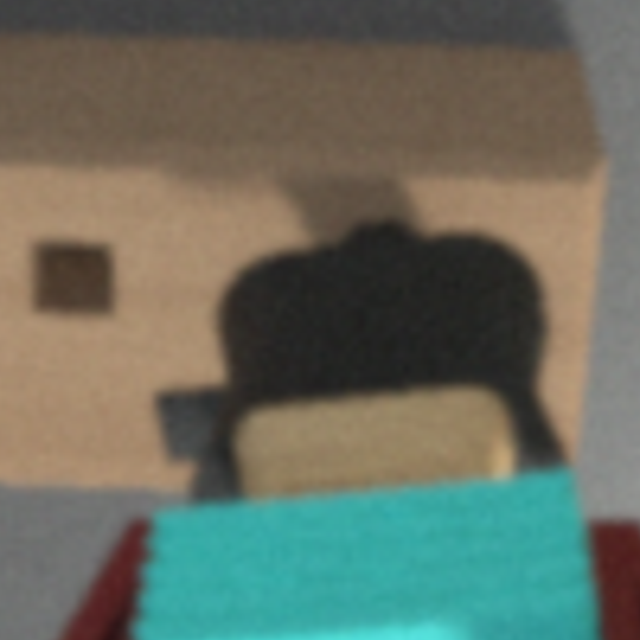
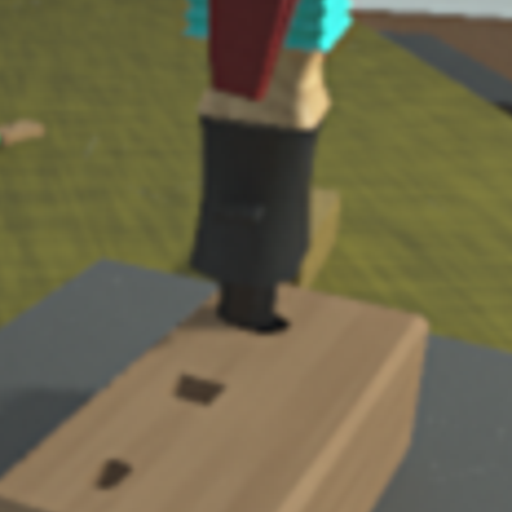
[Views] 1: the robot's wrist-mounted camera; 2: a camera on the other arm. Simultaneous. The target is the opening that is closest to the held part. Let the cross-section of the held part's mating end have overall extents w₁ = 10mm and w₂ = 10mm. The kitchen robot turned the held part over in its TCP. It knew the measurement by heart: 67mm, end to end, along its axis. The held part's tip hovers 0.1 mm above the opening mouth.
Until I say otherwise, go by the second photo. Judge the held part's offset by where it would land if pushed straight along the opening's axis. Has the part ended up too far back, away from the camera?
Yes

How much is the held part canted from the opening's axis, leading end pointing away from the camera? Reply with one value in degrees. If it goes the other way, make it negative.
0

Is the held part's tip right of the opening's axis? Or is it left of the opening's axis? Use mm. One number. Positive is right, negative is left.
-3

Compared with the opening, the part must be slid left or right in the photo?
Right
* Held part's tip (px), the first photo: (382, 263)
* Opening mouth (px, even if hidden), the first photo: (379, 288)
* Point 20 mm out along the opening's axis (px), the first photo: (379, 401)
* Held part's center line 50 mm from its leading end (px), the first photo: (382, 590)
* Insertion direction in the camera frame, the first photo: [0.00, -0.48, 0.88]
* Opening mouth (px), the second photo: (260, 322)
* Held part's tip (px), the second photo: (245, 317)
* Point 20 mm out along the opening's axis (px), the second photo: (270, 217)
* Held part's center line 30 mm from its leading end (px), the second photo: (260, 158)
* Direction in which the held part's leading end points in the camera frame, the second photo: [-0.05, 0.90, 0.44]
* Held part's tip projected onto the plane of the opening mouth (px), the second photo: (245, 318)
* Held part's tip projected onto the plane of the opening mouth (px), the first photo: (382, 262)

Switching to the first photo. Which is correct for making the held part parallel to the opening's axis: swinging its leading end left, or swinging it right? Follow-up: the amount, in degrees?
0 degrees
